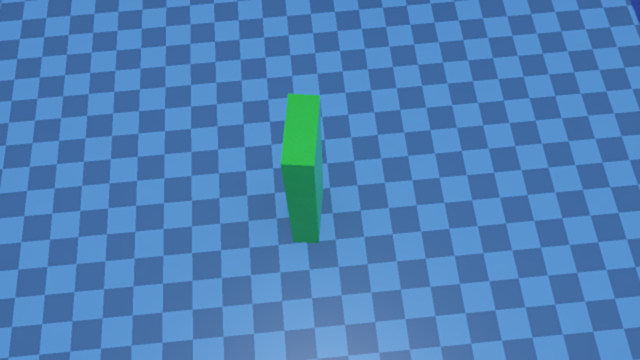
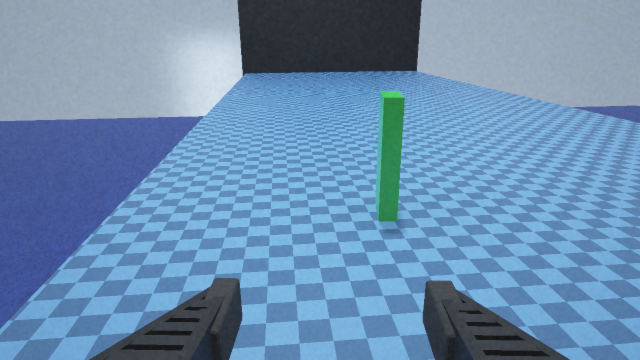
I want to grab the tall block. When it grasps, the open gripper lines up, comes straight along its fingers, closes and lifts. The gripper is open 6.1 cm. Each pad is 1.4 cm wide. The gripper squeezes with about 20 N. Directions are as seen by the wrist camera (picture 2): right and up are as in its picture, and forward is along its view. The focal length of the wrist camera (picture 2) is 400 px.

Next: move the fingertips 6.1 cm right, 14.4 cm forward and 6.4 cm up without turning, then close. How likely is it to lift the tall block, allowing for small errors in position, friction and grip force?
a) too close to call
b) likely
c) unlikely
a

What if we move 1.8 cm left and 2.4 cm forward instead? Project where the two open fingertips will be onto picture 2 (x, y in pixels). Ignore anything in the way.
[207, 280] and [360, 282]
